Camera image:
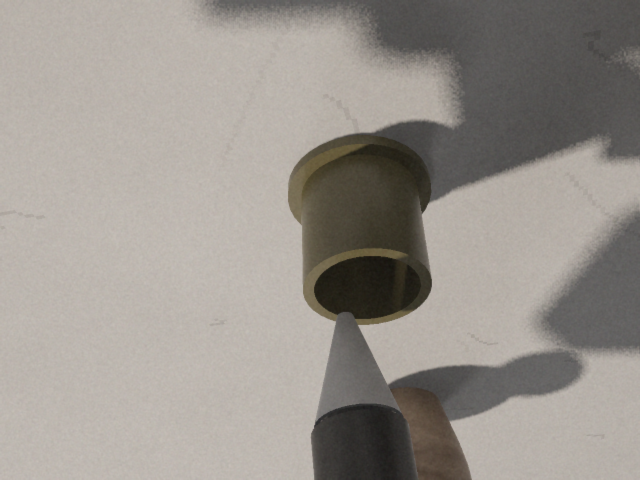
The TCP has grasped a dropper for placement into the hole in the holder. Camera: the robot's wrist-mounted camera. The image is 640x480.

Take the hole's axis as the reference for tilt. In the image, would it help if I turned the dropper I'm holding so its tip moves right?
Yes

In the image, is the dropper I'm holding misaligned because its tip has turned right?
No

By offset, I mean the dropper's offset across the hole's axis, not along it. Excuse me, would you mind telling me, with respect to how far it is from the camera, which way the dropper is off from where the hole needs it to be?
Too far from the camera

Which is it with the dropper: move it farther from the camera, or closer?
Move it closer to the camera, 3.4 mm.

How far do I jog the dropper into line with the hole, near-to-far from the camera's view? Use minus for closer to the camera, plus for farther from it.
-3.4 mm

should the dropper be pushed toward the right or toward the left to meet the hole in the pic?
toward the right

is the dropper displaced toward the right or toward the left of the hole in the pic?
toward the left

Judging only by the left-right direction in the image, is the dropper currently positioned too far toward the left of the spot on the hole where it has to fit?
Yes
